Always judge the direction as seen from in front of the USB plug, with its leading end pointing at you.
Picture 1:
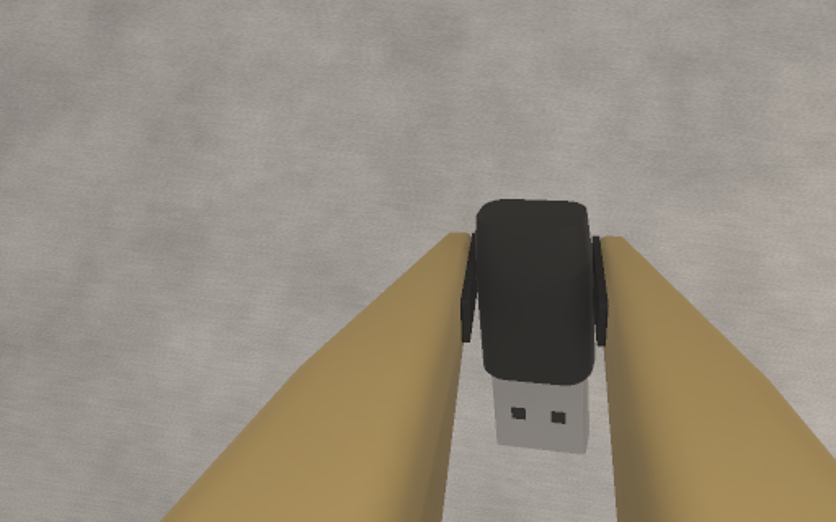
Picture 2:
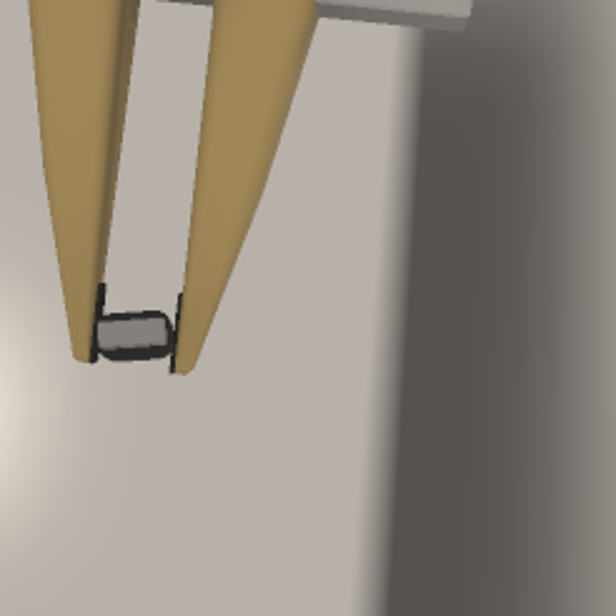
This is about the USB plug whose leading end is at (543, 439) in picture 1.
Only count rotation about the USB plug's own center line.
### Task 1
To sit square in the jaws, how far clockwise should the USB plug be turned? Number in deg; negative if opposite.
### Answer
+11
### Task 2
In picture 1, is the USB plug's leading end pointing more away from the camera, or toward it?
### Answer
away
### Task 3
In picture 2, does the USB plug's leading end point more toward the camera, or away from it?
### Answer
toward
